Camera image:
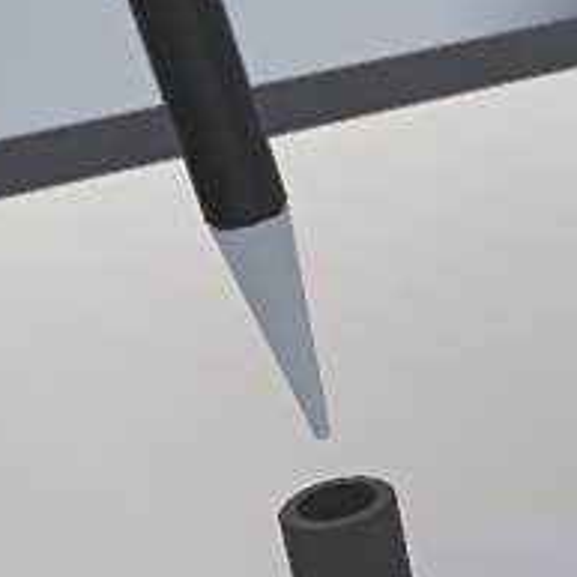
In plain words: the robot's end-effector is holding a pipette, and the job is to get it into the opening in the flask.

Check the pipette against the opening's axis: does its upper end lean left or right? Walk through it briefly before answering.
Leading end at [323, 436]
50 mm back along its center line: [208, 97]
If it were straight, that would be at [251, 88]
The difference has a component of 43.6 px left
At about 8.0 px/mm, that's 43.6 / 8.0 = 5.4 mm
Its upper end leans asin(5.4 / 50) = 6° that way, so its leading end points right
Answer: left

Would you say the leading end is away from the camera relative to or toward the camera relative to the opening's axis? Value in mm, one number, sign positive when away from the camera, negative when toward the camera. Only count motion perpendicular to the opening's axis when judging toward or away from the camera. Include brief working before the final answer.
Leading end at [323, 436], opening at [337, 501]
Gap along the axis ≈ 10.3 mm
Pushed straight in, it lands at [337, 501]
Its miss has a component of 0.3 px toward the camera
Scale that way ≈ 2.99 px/mm
Offset = 0.3 / 2.99 = 0.1 mm
Answer: -0.1
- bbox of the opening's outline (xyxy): [295, 482, 378, 521]
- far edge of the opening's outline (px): [333, 485]
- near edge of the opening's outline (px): [340, 519]
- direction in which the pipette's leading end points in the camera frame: [0.21, 0.91, 0.36]
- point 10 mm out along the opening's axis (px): [323, 438]
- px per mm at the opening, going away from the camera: 3.0
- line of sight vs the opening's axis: 65°
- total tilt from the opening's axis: 6°
